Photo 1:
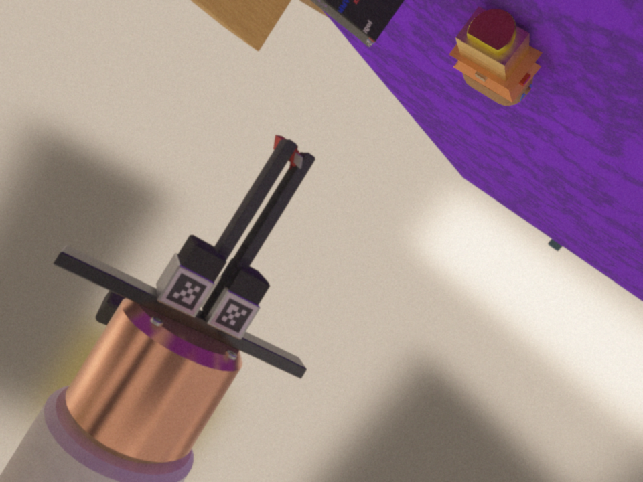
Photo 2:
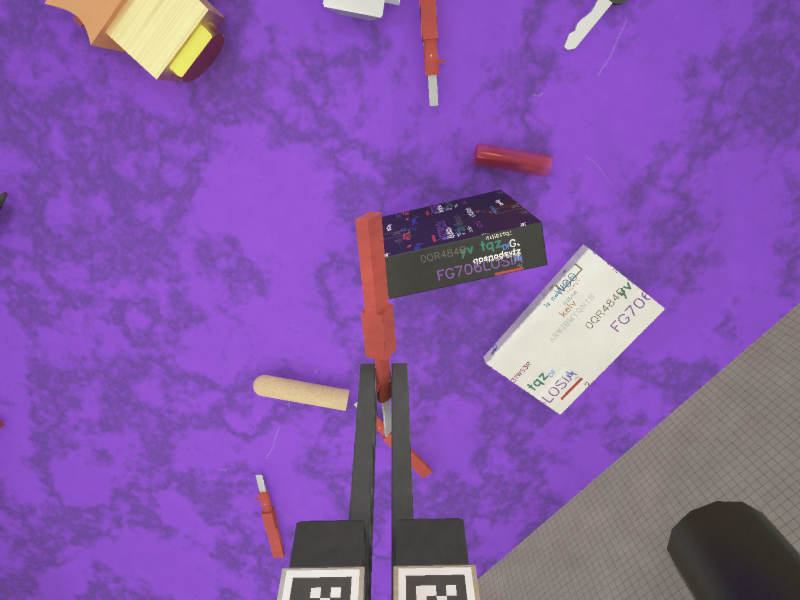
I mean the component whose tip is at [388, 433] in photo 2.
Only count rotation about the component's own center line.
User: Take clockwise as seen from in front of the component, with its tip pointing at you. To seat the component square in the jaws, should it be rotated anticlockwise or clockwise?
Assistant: Clockwise

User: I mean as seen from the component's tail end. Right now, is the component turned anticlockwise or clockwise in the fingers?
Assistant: Clockwise
